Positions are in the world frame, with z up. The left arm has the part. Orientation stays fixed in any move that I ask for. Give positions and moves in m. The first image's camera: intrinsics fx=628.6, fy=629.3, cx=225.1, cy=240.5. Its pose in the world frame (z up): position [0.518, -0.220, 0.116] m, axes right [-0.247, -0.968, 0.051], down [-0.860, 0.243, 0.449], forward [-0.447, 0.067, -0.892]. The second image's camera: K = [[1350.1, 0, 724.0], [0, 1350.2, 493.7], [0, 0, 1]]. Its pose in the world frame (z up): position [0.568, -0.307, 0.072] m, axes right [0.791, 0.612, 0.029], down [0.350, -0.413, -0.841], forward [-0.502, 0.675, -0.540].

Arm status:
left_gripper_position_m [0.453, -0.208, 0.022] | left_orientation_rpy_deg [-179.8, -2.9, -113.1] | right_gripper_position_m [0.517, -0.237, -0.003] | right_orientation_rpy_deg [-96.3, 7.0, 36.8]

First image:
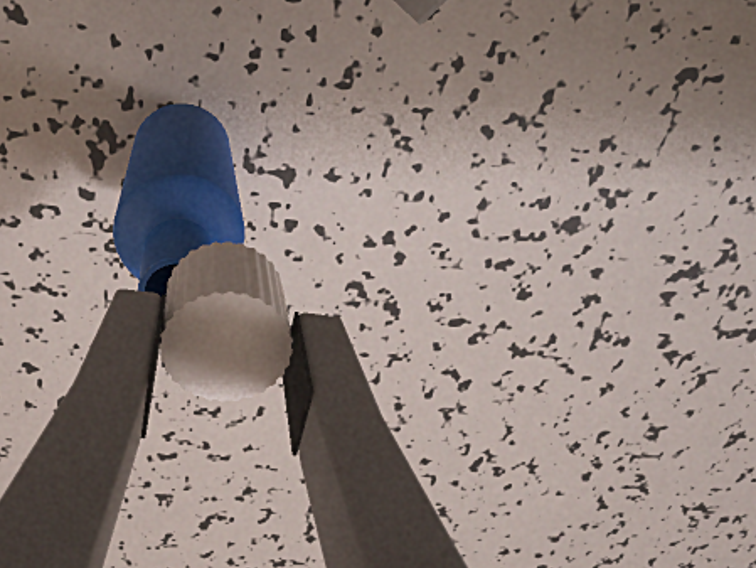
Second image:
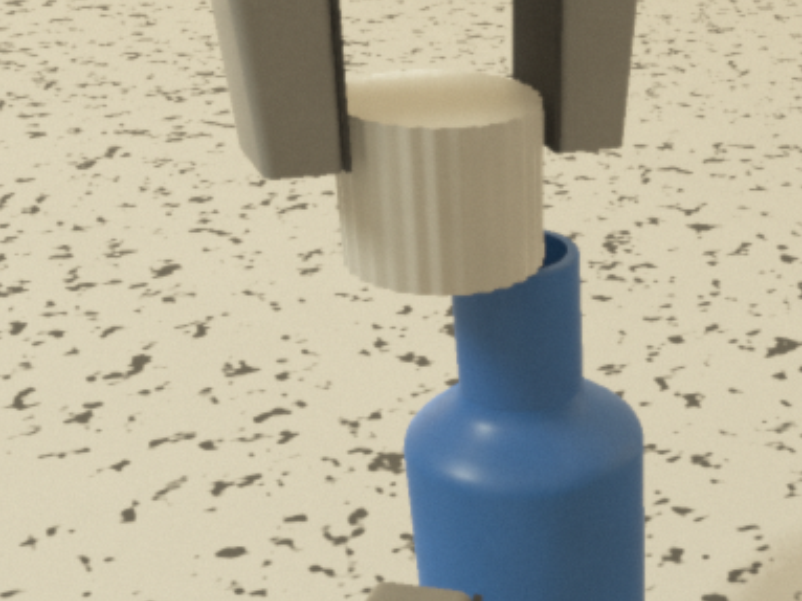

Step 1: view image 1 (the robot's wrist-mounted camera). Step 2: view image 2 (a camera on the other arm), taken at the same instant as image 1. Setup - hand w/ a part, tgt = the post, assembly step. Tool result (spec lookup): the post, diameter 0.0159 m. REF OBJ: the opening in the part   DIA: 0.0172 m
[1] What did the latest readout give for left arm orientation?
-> [-179.8, -2.9, -113.1]

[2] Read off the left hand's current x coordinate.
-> 0.453
